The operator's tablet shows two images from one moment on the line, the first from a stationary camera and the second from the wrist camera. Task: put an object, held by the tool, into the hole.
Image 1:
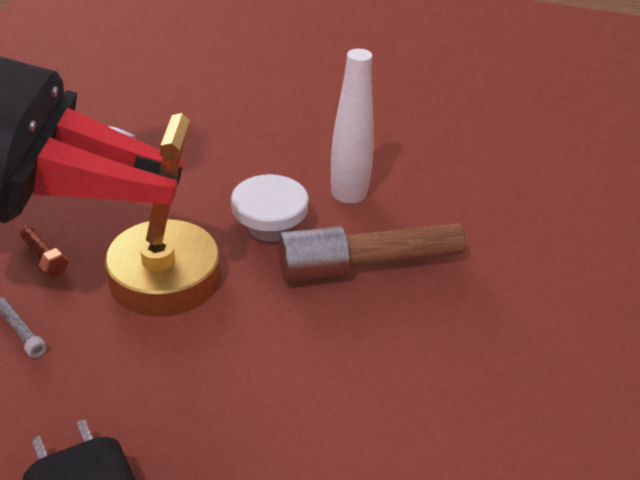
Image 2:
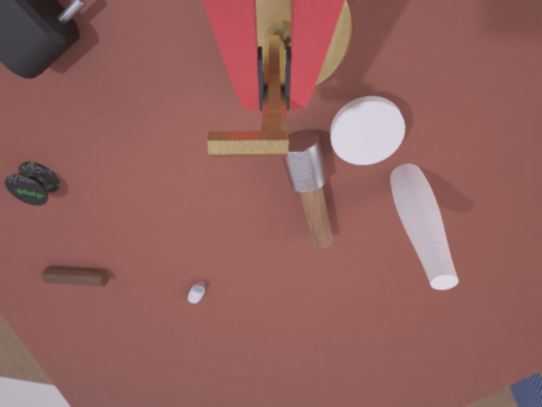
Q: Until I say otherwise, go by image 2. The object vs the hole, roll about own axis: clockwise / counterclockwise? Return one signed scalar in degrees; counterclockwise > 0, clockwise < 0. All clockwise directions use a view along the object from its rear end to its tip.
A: 4
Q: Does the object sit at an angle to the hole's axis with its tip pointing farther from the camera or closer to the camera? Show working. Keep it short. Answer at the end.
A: Tip at (274, 43)
50 mm back along its center line: (274, 114)
If it were straight, that would be at (263, 85)
The difference has a component of 26.2 px farther from the camera
At about 2.57 px/mm, that's 26.2 / 2.57 = 10.2 mm
Its rear end leans asin(10.2 / 50) = 12° that way, so its tip points closer to the camera
Answer: Closer
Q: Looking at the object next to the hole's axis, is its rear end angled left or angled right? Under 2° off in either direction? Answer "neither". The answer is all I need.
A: Right
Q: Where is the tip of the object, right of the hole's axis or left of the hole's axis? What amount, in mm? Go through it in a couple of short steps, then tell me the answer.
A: Tip at (274, 43), hole at (281, 39)
Gap along the axis ≈ 6.9 mm
Pushed straight in, it lands at (275, 39)
Its miss has a component of 6.1 px left
Scale that way ≈ 2.06 px/mm
Offset = 6.1 / 2.06 = 3.0 mm
Answer: 3.0 mm left
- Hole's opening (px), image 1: (157, 247)
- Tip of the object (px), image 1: (154, 240)
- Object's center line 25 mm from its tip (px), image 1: (162, 199)
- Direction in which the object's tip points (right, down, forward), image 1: [-0.27, 0.78, 0.56]
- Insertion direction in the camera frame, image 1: [-0.04, 0.77, 0.64]
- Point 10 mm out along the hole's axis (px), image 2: (280, 46)
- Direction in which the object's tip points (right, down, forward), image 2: [0.01, -0.83, 0.56]
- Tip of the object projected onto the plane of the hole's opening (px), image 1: (155, 251)
